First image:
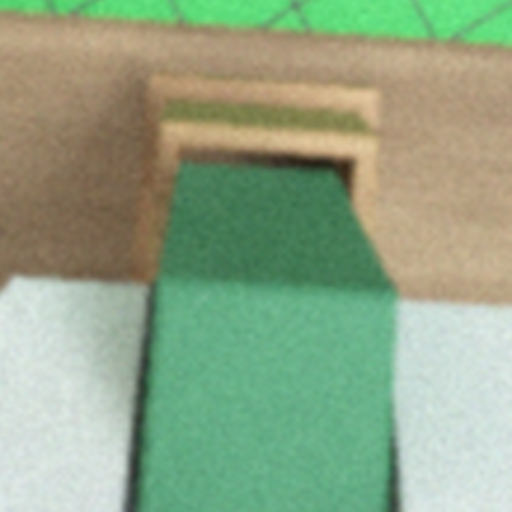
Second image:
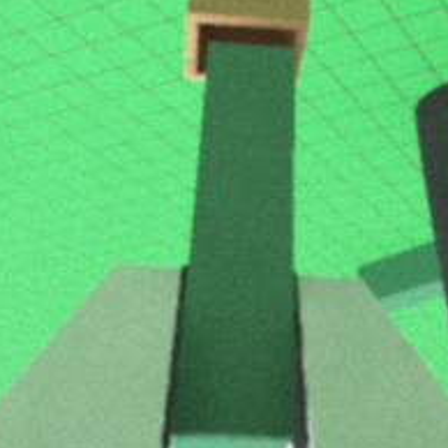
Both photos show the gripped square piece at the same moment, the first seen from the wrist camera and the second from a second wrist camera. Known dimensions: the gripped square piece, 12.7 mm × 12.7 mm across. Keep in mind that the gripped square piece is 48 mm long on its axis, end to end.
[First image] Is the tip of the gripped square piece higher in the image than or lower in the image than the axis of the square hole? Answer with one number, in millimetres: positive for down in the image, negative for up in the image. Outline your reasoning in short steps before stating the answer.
Tip at (251, 250), square hole at (260, 246)
Gap along the axis ≈ 2.2 mm
Pushed straight in, it lands at (250, 246)
Its miss has a component of 0.5 px up in the image
Scale that way ≈ 13.21 px/mm
Offset = 0.5 / 13.21 = 0.0 mm
Final answer: 0.0
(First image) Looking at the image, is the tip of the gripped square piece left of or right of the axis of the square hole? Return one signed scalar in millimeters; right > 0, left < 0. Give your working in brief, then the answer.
Tip at (251, 250), square hole at (260, 246)
Gap along the axis ≈ 2.2 mm
Pushed straight in, it lands at (250, 246)
Its miss has a component of 10.1 px left
Scale that way ≈ 12.29 px/mm
Offset = 10.1 / 12.29 = 0.8 mm
Final answer: -0.8
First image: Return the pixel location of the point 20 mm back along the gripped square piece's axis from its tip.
(256, 303)
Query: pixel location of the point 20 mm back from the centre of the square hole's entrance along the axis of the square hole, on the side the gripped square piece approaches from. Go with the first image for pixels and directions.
(267, 296)
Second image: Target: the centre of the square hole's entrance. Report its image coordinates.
(244, 53)
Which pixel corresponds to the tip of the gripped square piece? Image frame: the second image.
(249, 66)
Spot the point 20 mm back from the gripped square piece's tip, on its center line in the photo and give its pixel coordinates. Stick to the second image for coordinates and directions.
(242, 196)
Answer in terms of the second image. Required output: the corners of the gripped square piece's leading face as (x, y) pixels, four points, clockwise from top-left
(208, 40), (295, 46), (286, 90), (206, 84)
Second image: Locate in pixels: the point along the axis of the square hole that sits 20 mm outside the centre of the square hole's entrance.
(237, 180)
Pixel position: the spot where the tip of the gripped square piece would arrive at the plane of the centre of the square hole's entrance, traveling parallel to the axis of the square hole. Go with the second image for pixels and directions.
(249, 53)
